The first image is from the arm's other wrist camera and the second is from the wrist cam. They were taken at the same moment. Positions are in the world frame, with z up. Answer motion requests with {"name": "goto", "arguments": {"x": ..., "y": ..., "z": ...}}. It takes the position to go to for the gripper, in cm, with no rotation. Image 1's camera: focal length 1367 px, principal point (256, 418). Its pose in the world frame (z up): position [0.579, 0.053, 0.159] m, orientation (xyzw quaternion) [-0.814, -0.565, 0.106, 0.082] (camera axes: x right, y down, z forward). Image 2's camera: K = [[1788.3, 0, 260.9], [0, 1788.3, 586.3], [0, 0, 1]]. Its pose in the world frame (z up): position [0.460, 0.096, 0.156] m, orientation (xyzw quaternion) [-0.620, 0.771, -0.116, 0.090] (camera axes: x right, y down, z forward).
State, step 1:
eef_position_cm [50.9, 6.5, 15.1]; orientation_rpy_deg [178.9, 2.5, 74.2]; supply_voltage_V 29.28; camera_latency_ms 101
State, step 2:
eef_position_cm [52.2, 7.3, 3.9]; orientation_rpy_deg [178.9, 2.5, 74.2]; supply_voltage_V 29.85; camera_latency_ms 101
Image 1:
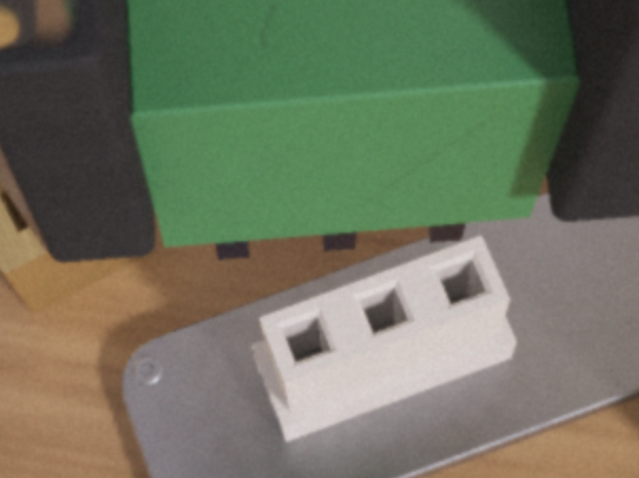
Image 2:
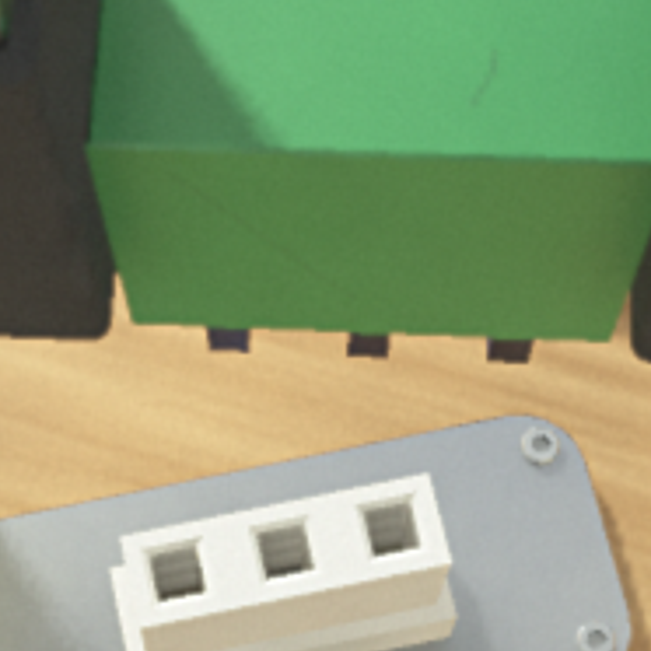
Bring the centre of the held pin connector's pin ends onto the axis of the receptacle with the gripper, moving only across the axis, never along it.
{"name": "goto", "arguments": {"x": 51.8, "y": 8.0, "z": 3.9}}
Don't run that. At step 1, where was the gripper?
[50.9, 6.5, 15.1]
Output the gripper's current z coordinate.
3.9 cm
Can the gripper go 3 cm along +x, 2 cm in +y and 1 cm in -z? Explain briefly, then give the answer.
Now at [52.2, 7.3, 3.9]
Move by [3.0, 2.0, -1.0]
x: 52.2 + 3.0 = 55.2
y: 7.3 + 2.0 = 9.3
z: 3.9 - 1.0 = 2.9
=> {"name": "goto", "arguments": {"x": 55.2, "y": 9.3, "z": 2.9}}
